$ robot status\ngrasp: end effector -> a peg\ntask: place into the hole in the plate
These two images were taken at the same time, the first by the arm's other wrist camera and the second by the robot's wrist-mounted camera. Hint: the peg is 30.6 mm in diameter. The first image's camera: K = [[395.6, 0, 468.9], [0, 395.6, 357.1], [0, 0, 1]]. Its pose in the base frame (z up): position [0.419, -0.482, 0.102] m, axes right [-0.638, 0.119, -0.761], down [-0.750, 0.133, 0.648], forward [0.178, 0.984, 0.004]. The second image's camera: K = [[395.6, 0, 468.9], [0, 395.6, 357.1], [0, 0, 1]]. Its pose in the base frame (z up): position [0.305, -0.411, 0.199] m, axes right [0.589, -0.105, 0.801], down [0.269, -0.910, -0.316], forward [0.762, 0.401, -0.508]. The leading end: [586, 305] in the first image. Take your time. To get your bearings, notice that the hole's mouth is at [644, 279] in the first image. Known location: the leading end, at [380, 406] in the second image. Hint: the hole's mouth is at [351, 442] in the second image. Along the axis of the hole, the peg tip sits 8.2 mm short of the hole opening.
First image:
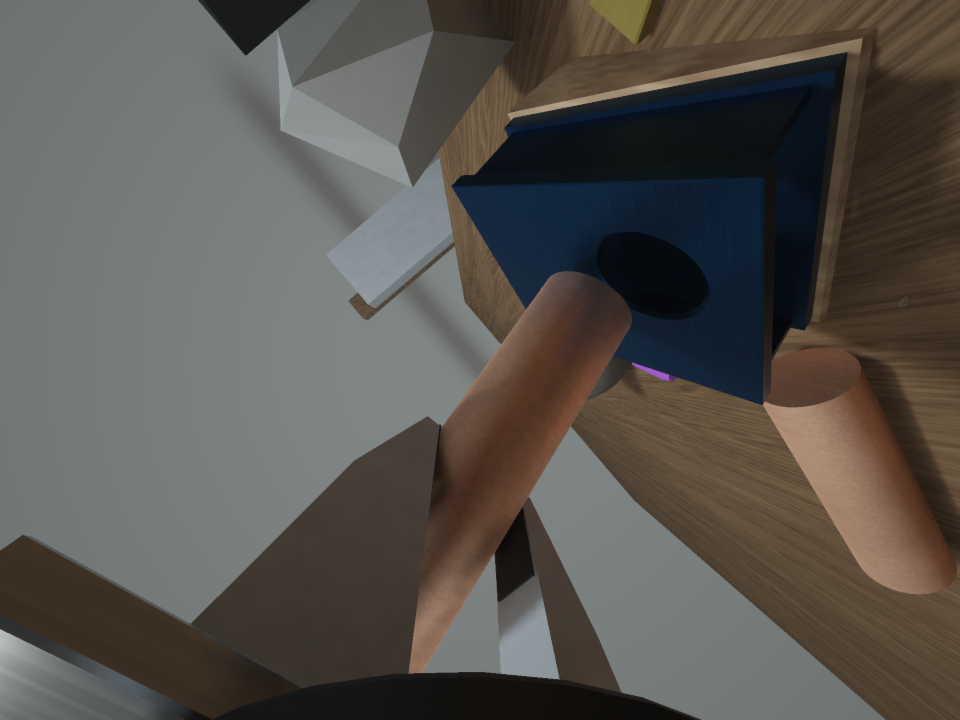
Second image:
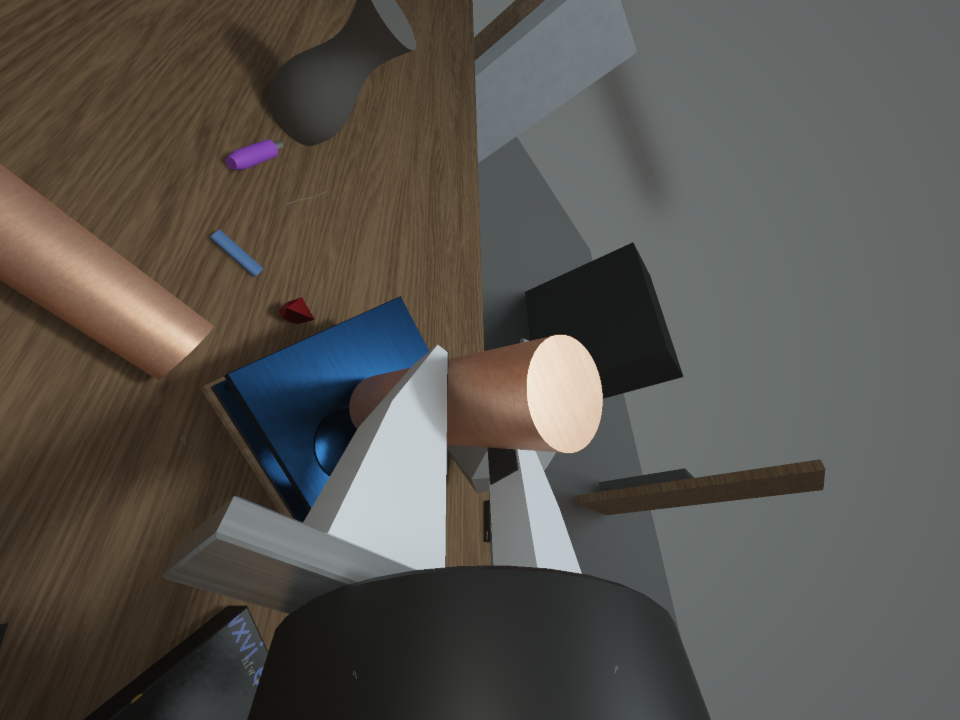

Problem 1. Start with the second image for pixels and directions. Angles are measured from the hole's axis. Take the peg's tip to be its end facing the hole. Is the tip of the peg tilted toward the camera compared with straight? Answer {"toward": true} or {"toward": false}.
{"toward": false}
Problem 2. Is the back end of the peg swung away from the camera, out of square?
No
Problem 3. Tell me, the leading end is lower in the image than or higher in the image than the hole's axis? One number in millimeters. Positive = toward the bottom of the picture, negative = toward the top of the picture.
-14.3
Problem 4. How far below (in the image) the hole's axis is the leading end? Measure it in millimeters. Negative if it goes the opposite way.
-14.3
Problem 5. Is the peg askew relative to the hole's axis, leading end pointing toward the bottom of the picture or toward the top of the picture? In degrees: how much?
3.9° up
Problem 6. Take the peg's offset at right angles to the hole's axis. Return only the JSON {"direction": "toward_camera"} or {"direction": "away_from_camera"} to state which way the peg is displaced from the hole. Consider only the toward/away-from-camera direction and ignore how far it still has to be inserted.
{"direction": "away_from_camera"}
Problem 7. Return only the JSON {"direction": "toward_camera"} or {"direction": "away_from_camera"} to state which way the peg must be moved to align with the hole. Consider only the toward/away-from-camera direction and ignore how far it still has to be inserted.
{"direction": "toward_camera"}
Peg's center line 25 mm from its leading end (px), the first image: [547, 364]
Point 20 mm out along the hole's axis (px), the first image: [608, 331]
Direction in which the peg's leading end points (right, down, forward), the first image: [0.57, -0.77, 0.30]
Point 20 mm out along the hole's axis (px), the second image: [371, 440]
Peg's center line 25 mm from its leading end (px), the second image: [406, 404]
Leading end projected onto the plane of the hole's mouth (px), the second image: [372, 408]
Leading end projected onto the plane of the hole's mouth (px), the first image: [599, 287]
